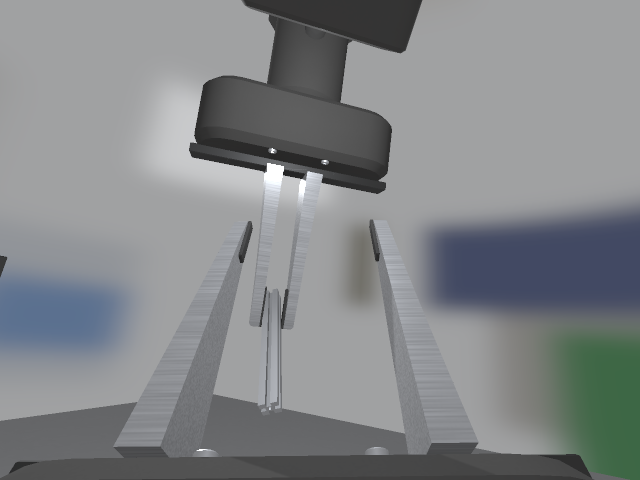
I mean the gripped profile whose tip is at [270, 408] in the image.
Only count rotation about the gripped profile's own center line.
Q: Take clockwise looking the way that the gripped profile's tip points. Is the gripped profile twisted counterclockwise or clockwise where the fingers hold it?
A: clockwise
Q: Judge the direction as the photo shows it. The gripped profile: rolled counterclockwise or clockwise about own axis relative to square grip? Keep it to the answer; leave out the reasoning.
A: counterclockwise
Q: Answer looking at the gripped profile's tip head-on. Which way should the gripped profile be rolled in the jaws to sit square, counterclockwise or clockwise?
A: clockwise
